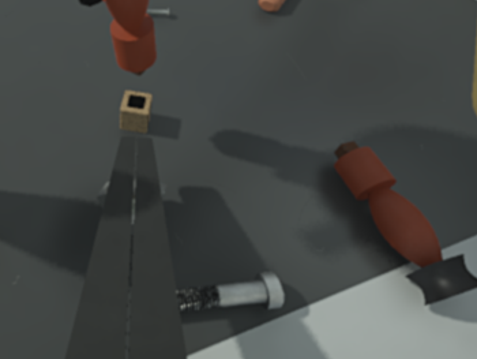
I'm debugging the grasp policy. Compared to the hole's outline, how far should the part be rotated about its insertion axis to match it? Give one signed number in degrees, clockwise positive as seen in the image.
-28°
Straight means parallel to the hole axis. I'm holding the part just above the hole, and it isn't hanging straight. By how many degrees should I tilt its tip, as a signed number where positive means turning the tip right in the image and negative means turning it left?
-9°
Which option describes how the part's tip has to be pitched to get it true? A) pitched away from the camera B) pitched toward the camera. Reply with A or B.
B
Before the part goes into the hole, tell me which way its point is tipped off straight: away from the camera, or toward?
Away
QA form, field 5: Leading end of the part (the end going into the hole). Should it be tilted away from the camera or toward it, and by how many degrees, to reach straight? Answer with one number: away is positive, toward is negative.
-4°
